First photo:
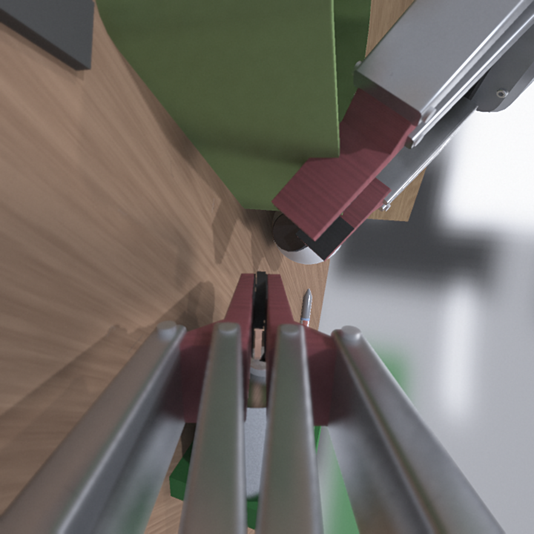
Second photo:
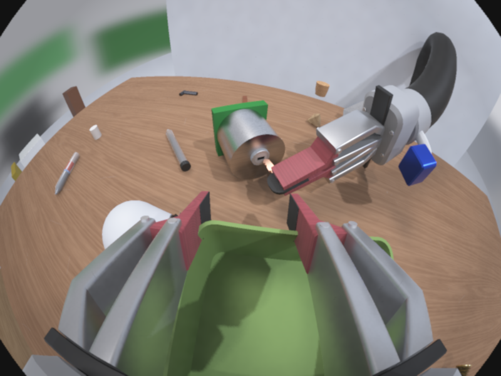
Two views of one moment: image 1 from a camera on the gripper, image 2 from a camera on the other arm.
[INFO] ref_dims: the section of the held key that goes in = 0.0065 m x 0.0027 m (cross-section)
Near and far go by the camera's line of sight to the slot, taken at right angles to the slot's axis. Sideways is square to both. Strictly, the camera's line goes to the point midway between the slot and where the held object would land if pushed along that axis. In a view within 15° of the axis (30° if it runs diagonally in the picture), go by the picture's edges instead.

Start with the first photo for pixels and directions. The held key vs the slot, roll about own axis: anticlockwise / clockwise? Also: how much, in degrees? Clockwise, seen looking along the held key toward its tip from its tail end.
Can't tell exactly from this view: somewhere between 13° anticlockwise and 42° anticlockwise. A closer look or another angle would help.

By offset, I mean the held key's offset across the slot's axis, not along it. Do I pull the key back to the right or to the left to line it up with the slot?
right

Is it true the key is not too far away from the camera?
Yes

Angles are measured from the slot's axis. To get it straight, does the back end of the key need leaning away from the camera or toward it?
Away from the camera

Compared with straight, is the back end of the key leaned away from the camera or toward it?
Toward the camera
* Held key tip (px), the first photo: [257, 357]
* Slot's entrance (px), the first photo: [264, 357]
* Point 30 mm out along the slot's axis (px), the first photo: [266, 297]
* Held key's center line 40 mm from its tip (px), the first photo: [261, 276]
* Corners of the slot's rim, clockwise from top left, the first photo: [263, 352], [270, 353], [266, 362], [258, 361]
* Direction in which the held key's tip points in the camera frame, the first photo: [-0.04, 0.93, 0.37]
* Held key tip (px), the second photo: [264, 160]
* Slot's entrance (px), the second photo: [260, 158]
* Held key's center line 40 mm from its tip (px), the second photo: [287, 190]
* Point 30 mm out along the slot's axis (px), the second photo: [275, 181]
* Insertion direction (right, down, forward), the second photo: [-0.37, -0.75, 0.54]
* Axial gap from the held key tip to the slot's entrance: 1.5 mm
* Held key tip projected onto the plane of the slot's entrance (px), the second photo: [264, 159]
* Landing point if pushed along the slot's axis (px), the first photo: [257, 360]

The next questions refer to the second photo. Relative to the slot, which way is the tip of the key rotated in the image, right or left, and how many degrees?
Left, 4 degrees

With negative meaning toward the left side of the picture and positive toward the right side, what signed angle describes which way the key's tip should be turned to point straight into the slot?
+4°
